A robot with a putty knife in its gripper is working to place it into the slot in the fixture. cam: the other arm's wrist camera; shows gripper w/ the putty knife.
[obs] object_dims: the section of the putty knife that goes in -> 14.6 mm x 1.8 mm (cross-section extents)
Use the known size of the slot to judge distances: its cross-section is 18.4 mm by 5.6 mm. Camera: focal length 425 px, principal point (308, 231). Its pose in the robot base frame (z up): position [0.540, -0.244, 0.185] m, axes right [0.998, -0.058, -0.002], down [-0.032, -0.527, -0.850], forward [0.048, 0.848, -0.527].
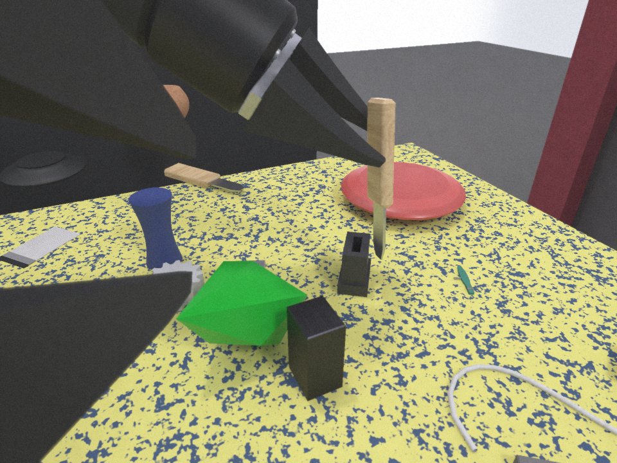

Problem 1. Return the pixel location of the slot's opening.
(356, 243)

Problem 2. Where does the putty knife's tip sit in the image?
(378, 257)

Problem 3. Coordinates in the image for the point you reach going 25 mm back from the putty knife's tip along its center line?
(379, 219)

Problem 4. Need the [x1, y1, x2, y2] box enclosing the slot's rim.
[351, 236, 362, 252]

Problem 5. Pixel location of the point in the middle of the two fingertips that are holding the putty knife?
(385, 149)

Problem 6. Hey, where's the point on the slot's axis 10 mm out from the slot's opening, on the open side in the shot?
(357, 231)

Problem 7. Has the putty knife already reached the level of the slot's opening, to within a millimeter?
Yes

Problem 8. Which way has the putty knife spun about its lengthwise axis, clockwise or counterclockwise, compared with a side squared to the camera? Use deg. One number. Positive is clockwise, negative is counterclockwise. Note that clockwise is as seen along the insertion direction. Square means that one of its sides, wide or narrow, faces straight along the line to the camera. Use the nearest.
-24.0

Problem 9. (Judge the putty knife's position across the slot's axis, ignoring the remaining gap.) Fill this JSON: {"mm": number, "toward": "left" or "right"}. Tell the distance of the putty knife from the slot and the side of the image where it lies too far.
{"mm": 14.7, "toward": "right"}

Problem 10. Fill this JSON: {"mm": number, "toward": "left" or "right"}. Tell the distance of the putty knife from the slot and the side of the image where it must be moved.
{"mm": 14.7, "toward": "left"}

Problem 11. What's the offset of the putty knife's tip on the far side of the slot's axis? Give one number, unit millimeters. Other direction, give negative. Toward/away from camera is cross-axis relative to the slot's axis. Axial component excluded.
-14.4

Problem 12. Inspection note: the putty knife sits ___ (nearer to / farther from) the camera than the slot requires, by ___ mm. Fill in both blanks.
Nearer to, 14.4 mm

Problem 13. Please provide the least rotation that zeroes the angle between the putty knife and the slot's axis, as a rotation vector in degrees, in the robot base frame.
[12, 2, 0]

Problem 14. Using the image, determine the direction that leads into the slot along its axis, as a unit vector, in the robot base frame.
[0.00, 0.00, -1.00]

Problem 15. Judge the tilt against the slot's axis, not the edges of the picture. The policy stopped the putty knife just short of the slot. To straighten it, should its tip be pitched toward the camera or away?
Its tip should be pitched away from the camera.

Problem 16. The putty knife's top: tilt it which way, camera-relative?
Toward the camera.

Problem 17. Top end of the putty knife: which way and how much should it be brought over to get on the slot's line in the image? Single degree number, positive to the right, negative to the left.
4.3°

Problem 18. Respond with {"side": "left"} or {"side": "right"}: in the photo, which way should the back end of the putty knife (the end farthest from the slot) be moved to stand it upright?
{"side": "right"}

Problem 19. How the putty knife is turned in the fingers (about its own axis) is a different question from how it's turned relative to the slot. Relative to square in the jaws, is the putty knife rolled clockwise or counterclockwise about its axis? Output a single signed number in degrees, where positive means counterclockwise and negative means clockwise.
27.3

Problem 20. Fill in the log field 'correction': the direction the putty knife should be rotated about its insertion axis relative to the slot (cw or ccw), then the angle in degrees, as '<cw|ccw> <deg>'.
cw 25.9

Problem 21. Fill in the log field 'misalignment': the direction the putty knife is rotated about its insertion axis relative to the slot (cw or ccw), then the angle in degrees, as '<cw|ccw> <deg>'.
ccw 25.9

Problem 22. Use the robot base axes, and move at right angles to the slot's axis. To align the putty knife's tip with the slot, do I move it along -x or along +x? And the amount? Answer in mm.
11.1 mm -x
